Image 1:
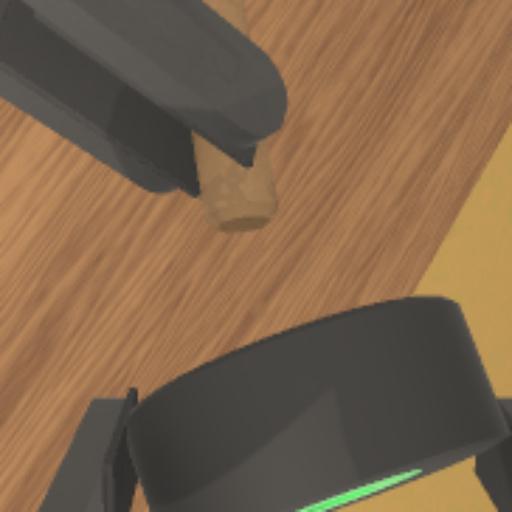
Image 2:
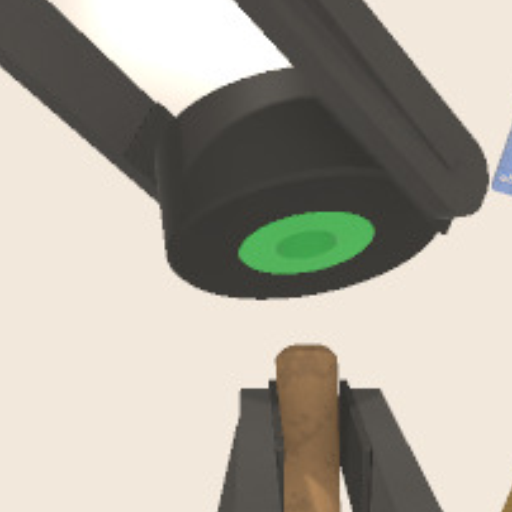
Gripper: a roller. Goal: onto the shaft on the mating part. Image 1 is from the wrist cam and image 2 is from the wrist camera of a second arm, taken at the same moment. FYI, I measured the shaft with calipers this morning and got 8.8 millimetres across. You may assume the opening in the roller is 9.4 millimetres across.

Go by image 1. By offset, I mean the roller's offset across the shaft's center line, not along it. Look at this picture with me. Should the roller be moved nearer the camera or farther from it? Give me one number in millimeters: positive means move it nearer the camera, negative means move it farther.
+3.3 mm
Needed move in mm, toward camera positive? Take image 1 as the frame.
3.3 mm
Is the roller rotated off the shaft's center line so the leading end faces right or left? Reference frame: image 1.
left
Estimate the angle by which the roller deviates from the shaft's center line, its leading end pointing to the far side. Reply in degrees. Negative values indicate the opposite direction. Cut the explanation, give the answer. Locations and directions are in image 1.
1
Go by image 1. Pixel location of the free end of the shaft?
(243, 224)
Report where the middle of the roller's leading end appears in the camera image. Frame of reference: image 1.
(290, 366)
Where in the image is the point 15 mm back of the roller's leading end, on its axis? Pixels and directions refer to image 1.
(333, 486)
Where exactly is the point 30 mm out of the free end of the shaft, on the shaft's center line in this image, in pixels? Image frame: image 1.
(285, 478)
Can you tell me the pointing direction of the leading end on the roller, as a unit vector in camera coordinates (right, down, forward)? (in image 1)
[-0.34, -0.93, 0.16]
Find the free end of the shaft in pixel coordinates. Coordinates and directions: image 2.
(306, 348)
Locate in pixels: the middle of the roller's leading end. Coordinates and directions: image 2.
(306, 245)
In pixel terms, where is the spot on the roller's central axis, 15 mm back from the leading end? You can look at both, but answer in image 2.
(291, 157)
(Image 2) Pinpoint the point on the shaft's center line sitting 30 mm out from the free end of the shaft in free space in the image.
(304, 151)
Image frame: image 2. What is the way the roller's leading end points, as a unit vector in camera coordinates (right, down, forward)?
[0.14, 0.94, -0.30]
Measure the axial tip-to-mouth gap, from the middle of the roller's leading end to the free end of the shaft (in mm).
16.9 mm
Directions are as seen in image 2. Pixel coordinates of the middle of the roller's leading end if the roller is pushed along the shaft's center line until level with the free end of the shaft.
(308, 355)
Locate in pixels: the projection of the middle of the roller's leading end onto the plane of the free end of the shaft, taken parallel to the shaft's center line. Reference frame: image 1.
(267, 228)
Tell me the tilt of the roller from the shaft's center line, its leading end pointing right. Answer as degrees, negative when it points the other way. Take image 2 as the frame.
8
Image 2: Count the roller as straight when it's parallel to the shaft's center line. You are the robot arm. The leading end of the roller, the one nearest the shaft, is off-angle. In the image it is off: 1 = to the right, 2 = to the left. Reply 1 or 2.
1
